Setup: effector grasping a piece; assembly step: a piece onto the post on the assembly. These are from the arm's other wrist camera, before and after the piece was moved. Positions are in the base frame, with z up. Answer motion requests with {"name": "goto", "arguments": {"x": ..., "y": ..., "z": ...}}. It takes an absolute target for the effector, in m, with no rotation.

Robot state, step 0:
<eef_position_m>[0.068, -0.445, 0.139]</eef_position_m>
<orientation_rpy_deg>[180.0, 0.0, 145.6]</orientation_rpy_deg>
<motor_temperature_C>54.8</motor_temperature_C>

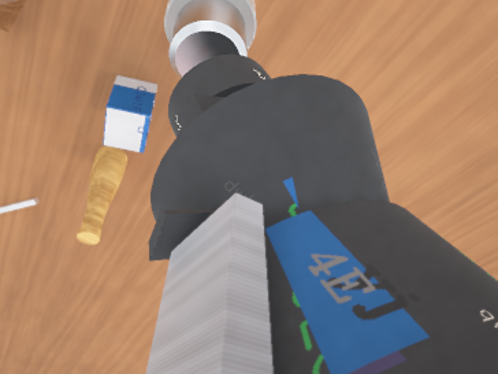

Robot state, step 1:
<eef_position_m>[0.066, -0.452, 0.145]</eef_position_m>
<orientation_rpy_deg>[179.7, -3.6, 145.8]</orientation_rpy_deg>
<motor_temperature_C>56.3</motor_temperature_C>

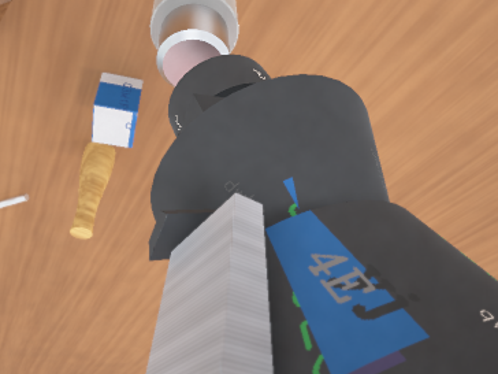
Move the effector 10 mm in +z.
{"name": "goto", "arguments": {"x": 0.066, "y": -0.452, "z": 0.155}}
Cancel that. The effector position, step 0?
[0.068, -0.445, 0.139]
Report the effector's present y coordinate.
-0.452 m
